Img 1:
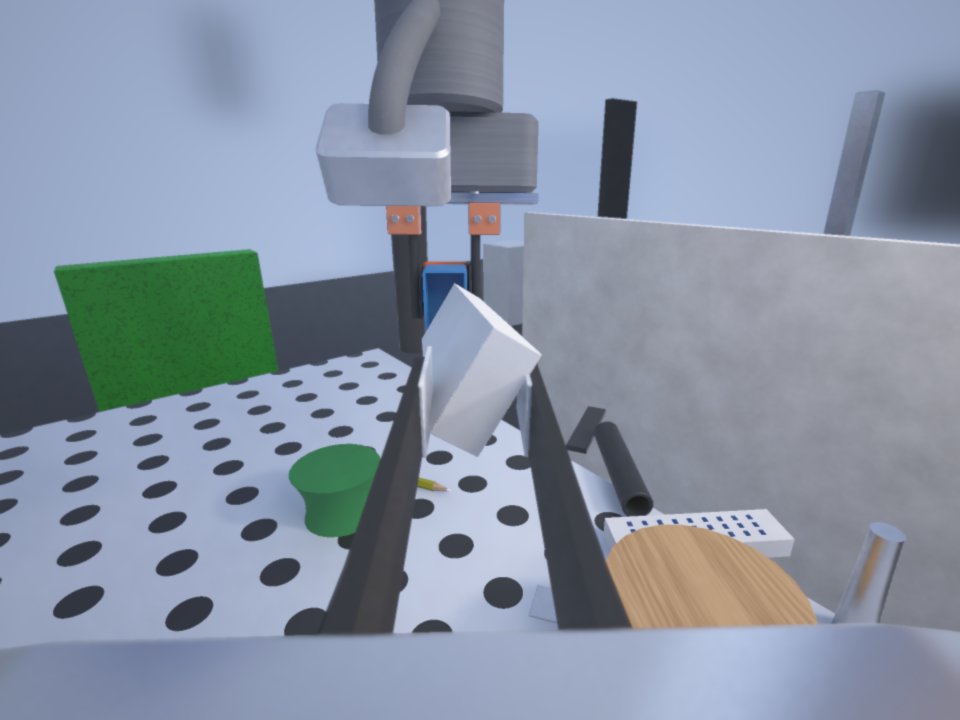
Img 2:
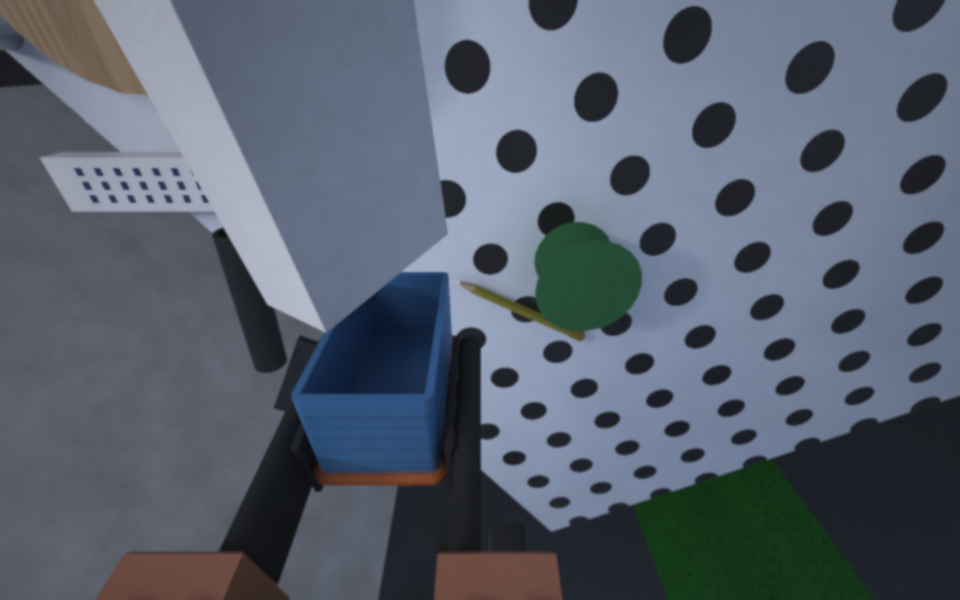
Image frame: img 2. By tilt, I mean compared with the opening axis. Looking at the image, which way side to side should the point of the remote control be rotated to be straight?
Left
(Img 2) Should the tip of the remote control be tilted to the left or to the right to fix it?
The tip should be tilted to the left.
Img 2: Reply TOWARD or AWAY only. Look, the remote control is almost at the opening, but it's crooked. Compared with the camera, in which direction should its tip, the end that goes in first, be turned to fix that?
TOWARD
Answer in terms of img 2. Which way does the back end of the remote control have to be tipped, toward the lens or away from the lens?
Away from the lens
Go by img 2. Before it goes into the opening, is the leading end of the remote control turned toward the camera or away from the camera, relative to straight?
away
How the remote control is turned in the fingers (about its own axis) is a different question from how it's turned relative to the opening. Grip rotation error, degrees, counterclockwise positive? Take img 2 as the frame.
-31.2°
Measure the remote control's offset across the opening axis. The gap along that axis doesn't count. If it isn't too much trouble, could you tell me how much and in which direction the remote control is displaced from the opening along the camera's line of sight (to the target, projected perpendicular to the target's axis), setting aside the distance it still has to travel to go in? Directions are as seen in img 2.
3.4 mm away from the camera
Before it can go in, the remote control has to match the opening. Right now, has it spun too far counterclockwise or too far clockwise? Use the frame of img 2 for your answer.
clockwise
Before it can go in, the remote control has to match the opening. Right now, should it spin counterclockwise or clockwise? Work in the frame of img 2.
counterclockwise
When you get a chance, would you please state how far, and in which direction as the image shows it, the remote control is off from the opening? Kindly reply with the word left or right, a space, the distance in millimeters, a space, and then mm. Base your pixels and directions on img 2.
left 1.8 mm
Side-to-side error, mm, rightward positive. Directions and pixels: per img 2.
-1.8 mm
